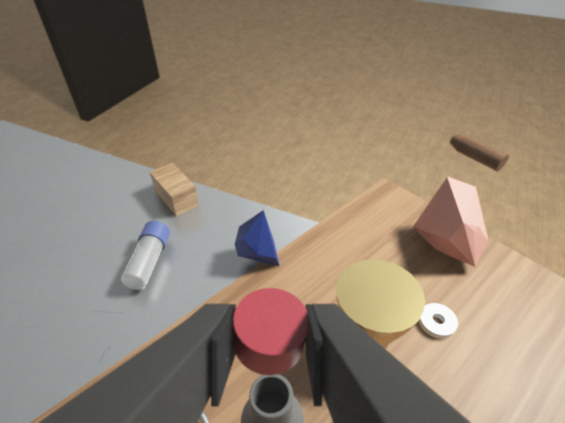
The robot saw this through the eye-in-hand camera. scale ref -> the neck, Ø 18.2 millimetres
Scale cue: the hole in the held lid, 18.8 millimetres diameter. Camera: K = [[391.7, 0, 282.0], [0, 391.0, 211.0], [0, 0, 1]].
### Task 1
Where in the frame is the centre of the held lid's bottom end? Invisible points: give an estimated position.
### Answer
[268, 341]
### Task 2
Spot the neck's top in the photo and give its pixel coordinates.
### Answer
[271, 394]
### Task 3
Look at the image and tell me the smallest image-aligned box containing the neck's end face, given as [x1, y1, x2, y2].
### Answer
[249, 372, 292, 417]
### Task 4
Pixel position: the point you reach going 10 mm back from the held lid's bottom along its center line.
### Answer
[270, 325]
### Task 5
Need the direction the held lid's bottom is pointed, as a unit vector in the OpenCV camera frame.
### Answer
[-0.10, 0.73, 0.67]
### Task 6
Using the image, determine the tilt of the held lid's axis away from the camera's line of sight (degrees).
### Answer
29 degrees
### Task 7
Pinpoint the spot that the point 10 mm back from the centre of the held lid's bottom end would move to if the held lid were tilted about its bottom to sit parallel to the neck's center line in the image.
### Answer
[267, 325]
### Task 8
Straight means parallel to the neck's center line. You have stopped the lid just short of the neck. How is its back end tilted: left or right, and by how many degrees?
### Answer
Right, 6°
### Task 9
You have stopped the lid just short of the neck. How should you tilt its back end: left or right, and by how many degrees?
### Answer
Left, 6°
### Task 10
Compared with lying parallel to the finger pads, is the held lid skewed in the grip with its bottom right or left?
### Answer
left
